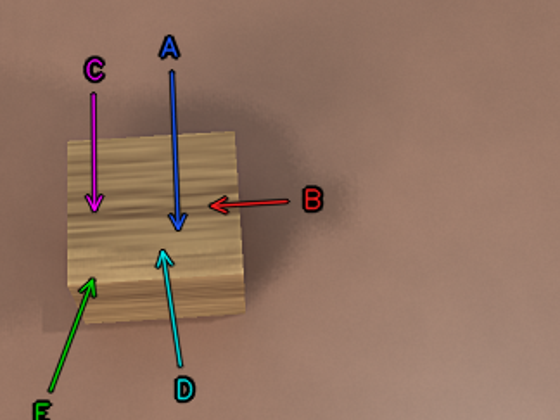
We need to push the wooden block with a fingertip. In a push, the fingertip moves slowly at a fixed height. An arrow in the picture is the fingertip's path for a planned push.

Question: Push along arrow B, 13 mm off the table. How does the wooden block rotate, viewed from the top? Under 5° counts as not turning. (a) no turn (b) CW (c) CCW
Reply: c

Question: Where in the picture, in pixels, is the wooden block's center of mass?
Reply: (158, 229)

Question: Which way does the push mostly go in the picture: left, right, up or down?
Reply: left

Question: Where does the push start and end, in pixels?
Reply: From (287, 201) to (212, 206)
